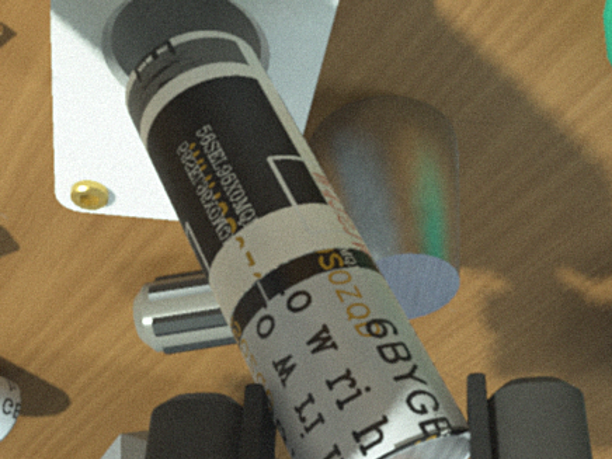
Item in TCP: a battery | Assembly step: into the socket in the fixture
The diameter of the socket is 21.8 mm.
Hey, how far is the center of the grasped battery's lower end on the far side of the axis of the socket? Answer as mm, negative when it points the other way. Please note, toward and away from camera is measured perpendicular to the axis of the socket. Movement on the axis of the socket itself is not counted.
3.0

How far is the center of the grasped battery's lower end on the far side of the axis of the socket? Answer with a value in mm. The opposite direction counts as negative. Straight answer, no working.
3.0

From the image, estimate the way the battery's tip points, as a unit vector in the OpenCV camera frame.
[-0.47, -0.79, 0.40]

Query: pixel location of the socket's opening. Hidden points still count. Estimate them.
(187, 54)

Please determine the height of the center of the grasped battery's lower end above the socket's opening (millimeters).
3.5 mm

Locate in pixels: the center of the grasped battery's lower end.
(193, 86)

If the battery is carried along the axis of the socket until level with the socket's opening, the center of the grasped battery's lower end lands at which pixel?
(193, 70)

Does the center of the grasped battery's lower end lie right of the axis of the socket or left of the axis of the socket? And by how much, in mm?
right, 0.9 mm

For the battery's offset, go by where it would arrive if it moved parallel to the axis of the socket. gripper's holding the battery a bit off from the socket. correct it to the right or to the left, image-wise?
to the left

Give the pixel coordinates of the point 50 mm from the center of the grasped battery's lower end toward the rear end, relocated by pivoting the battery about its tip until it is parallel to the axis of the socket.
(194, 372)

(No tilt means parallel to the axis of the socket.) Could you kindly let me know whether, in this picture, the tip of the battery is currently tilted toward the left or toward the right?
The tip is tilted toward the left.

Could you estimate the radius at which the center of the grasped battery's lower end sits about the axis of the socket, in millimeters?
3.2 mm
